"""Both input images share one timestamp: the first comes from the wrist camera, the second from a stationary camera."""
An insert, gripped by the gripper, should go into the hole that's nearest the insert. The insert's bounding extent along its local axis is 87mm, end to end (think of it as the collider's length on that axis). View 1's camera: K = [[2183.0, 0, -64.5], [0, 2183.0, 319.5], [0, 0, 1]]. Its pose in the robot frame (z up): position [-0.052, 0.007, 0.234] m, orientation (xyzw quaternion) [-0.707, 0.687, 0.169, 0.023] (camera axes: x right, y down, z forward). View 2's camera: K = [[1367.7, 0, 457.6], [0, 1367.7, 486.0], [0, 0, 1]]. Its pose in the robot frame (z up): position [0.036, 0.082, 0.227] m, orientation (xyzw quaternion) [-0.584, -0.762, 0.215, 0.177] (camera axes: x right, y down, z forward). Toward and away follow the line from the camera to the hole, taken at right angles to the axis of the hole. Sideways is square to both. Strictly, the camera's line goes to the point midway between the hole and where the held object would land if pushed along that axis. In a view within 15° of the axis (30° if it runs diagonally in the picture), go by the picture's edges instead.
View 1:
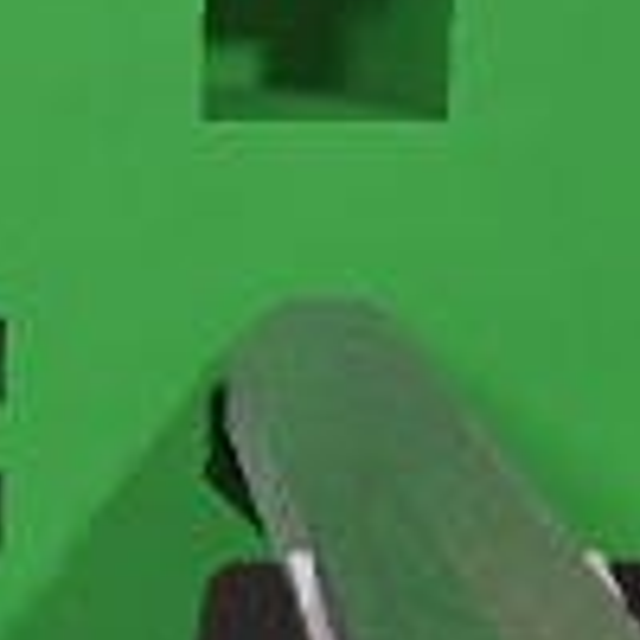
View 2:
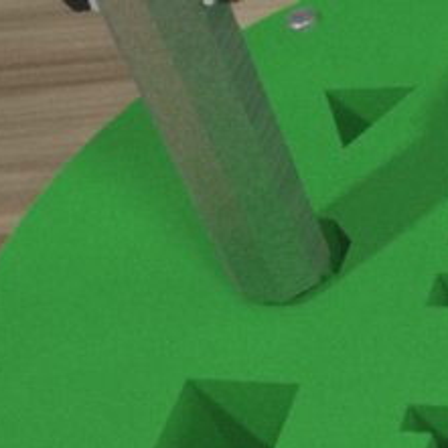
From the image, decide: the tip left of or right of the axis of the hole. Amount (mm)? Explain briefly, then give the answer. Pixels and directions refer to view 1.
Tip at [322, 388], hole at [312, 437]
Gap along the axis ≈ 2.0 mm
Pushed straight in, it lands at [317, 382]
Its miss has a component of 3.2 px right
Scale that way ≈ 12.77 px/mm
Offset = 3.2 / 12.77 = 0.3 mm
Answer: right, 0.3 mm
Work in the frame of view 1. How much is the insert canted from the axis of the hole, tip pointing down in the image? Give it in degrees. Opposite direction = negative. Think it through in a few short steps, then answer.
Tip at [322, 388]
50 mm back along its center line: [451, 612]
If it were straight, that would be at [480, 605]
The difference has a component of 7.5 px down in the image
At about 17.38 px/mm, that's 7.5 / 17.38 = 0.4 mm
Its tail end leans asin(0.4 / 50) = 0° that way
Answer: 0
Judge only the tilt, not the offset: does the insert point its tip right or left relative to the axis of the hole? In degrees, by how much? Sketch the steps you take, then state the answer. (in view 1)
Tip at [322, 388]
50 mm back along its center line: [451, 612]
If it were straight, that would be at [480, 605]
The difference has a component of 28.1 px left
At about 18.25 px/mm, that's 28.1 / 18.25 = 1.5 mm
Its tail end leans asin(1.5 / 50) = 2° that way, so its tip points right
Answer: right, 2°
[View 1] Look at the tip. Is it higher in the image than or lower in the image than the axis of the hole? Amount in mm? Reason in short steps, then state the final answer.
Tip at [322, 388], hole at [312, 437]
Gap along the axis ≈ 2.0 mm
Pushed straight in, it lands at [317, 382]
Its miss has a component of 54.9 px up in the image
Scale that way ≈ 12.4 px/mm
Offset = 54.9 / 12.4 = 4.4 mm
Answer: higher, 4.4 mm
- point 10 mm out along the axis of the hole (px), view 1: [335, 472]
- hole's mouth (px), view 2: [296, 256]
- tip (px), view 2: [281, 268]
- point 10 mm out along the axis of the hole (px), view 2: [274, 209]
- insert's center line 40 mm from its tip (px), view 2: [184, 49]
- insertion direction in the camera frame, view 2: [0.24, 0.58, 0.78]
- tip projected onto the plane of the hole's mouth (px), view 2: [286, 277]
